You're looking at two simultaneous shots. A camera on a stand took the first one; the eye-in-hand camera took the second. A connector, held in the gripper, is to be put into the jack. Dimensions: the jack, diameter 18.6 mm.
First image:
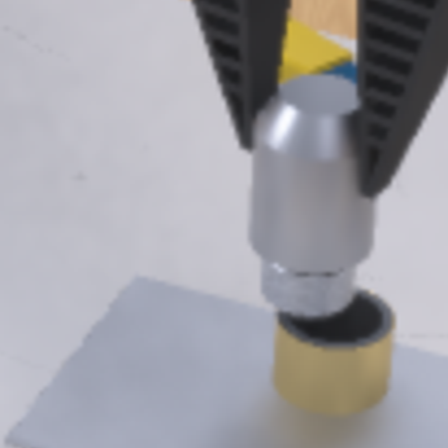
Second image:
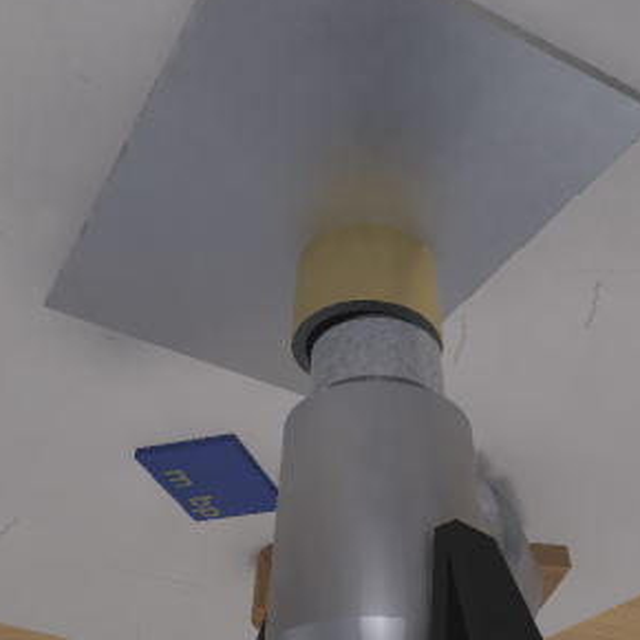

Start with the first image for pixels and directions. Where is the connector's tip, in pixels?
(306,301)

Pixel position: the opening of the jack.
(335,316)

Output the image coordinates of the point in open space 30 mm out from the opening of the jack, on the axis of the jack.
(346,182)

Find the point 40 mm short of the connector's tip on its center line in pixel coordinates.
(319,120)

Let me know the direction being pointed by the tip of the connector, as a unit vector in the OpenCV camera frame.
[-0.05, 0.82, 0.56]

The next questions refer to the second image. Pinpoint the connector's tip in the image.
(375,342)

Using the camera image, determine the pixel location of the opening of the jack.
(366,349)

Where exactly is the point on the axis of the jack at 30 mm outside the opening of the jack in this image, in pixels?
(366,566)

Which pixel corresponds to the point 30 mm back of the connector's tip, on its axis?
(378,572)

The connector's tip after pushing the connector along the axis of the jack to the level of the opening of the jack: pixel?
(375,325)

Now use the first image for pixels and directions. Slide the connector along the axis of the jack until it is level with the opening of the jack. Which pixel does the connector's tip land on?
(305,313)

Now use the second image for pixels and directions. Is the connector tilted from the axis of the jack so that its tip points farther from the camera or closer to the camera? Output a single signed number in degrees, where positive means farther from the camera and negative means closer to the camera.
0

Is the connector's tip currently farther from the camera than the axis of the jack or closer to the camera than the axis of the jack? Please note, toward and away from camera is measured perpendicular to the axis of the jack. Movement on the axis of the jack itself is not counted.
Closer

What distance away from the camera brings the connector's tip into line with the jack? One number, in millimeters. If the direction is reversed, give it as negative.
5.7

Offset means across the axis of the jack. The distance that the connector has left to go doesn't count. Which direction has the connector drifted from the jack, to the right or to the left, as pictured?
It has drifted to the right.
